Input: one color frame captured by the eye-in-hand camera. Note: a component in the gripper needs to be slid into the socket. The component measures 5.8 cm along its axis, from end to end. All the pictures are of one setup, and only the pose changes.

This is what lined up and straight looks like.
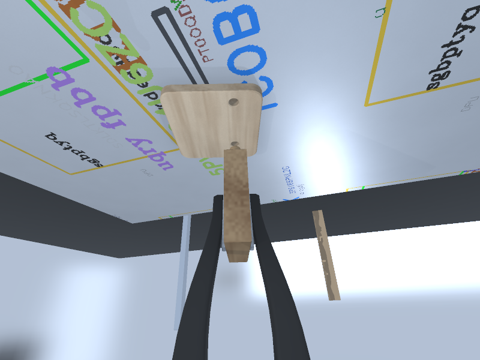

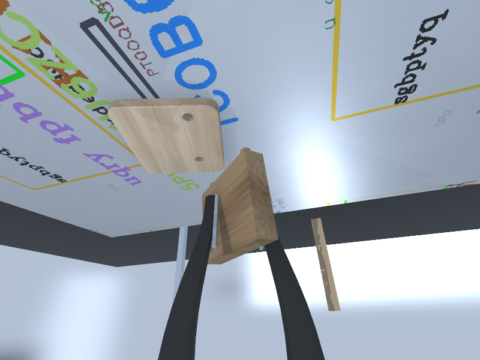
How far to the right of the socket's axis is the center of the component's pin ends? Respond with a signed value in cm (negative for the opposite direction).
2.4

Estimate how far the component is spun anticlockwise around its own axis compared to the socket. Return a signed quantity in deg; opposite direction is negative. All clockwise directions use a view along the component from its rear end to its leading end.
-30

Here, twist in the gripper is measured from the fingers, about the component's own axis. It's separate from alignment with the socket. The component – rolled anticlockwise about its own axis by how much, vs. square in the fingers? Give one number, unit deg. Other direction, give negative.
-30

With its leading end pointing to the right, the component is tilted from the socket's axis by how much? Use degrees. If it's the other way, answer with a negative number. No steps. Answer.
-4
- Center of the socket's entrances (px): [194, 141]

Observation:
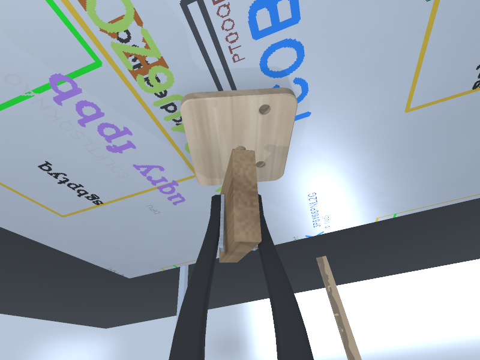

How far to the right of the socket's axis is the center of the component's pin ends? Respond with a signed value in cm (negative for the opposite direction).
-2.2

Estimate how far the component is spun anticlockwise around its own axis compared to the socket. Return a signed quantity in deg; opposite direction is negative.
-11

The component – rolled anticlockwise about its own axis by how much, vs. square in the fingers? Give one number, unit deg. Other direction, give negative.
-11

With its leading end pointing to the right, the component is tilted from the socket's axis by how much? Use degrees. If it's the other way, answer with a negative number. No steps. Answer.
5
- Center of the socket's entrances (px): [262, 140]

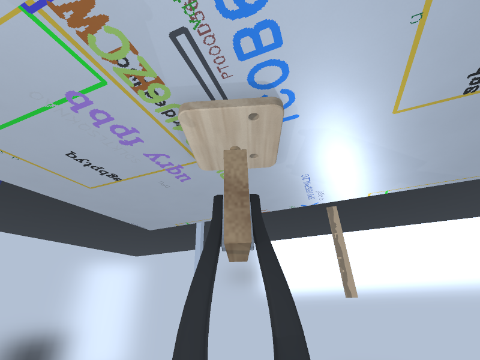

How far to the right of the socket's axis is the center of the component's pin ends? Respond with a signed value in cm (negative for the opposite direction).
-1.4

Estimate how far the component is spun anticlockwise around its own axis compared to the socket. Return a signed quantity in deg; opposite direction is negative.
-3

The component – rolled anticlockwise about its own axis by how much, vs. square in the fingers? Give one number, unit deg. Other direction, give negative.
0

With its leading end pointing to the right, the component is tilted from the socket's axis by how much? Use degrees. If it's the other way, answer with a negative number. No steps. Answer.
0
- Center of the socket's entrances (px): [253, 139]

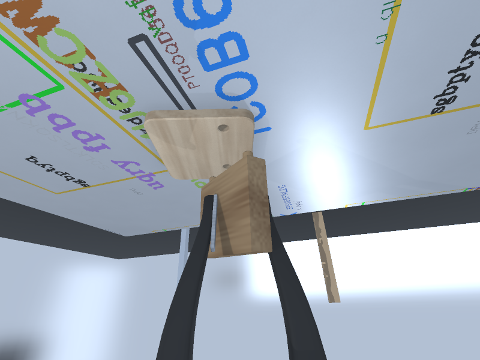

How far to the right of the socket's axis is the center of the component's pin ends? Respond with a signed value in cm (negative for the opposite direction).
0.2

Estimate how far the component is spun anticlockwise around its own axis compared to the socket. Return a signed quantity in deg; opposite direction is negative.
-32

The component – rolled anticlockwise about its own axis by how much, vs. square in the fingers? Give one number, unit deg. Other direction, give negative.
-32

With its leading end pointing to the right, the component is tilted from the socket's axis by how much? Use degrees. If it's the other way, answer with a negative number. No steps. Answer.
0
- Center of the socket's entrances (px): [225, 150]

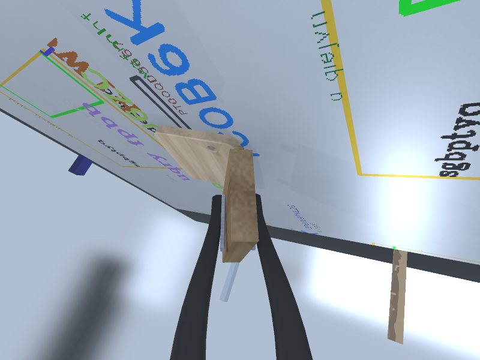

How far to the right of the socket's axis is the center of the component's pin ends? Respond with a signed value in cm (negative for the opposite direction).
1.0

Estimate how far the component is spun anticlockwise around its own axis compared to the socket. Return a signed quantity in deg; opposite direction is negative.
-19

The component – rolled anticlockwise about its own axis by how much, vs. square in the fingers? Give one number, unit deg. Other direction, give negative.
-7

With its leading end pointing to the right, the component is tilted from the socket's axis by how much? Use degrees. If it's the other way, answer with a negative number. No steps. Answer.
-19
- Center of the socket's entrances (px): [221, 165]
